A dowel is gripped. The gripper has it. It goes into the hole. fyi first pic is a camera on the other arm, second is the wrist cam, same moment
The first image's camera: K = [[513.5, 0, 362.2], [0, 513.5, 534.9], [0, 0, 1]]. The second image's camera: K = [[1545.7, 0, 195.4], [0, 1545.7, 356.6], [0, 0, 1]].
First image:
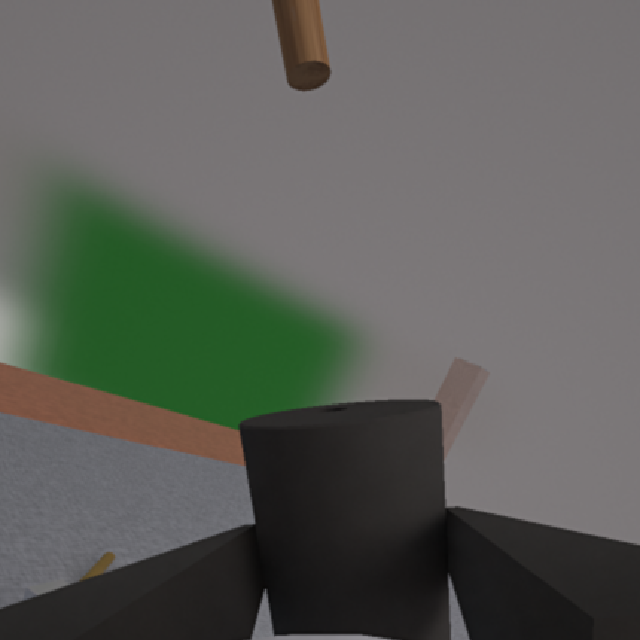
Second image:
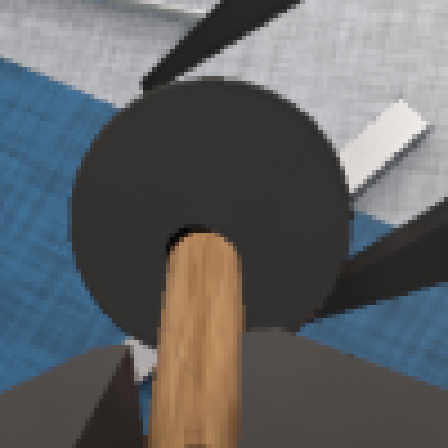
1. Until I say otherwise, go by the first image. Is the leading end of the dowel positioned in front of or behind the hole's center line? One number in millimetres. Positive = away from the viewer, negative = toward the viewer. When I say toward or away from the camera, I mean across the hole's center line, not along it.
-2.0
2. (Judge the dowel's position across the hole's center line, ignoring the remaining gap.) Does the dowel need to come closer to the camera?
No.
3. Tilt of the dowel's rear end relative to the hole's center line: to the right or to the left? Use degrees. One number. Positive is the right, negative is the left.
-5
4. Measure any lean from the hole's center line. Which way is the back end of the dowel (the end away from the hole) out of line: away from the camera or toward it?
Away from the camera
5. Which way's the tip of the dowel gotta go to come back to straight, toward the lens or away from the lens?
Away
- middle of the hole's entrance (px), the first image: (327, 410)
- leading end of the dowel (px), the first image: (309, 76)
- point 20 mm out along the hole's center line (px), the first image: (317, 324)
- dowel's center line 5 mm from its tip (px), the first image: (303, 48)
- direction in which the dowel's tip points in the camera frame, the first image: [0.19, 0.96, 0.22]
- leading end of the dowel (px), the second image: (204, 268)
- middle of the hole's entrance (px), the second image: (193, 254)
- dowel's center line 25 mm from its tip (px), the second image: (202, 319)
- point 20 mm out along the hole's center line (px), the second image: (197, 266)
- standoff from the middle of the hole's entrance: 66.9 mm
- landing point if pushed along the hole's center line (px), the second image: (190, 229)
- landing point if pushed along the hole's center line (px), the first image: (343, 409)
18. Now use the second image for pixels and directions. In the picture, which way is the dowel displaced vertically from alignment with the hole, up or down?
Up
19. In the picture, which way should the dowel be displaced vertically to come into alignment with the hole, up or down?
Down
